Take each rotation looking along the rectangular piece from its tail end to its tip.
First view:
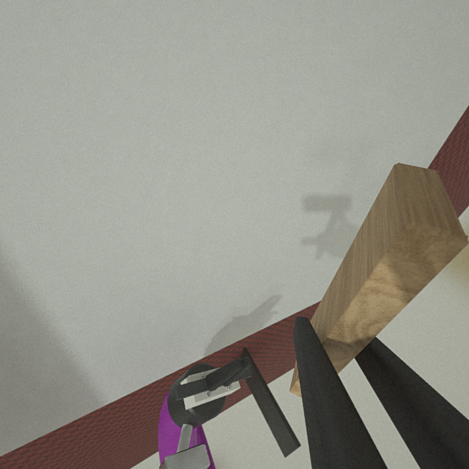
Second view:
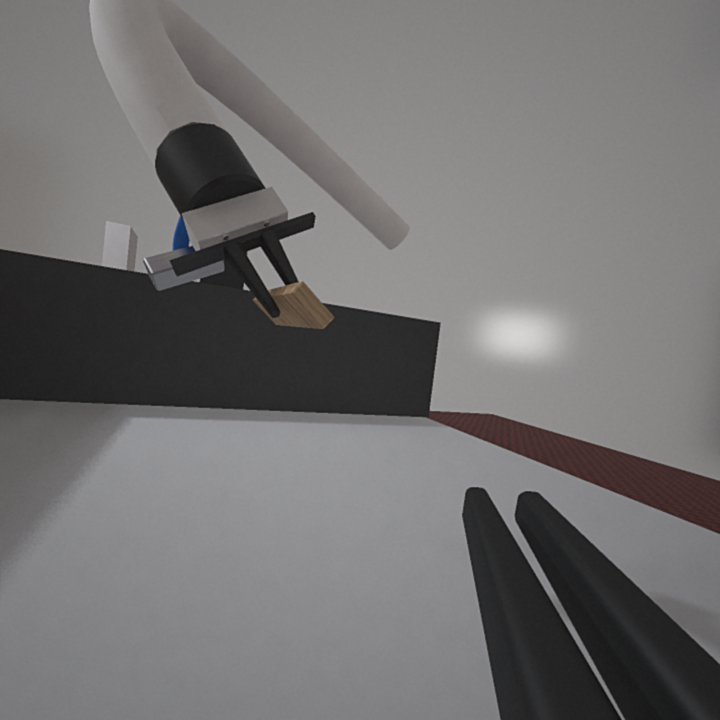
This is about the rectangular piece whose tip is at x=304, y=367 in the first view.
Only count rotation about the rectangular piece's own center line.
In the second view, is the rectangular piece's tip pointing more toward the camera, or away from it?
toward

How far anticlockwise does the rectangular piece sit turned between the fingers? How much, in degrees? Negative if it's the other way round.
-19.8

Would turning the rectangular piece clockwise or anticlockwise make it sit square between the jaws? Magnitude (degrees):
anticlockwise, 19.8°
